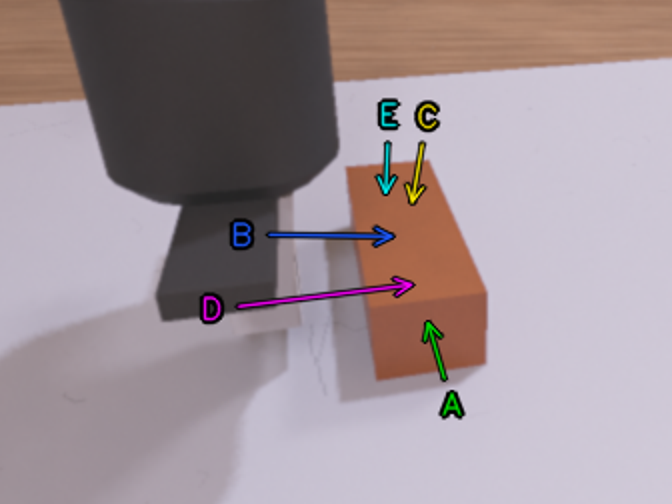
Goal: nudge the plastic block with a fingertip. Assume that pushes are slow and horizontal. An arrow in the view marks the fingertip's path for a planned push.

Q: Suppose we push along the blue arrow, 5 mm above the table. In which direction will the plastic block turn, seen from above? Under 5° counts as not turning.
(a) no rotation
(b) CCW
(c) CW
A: c
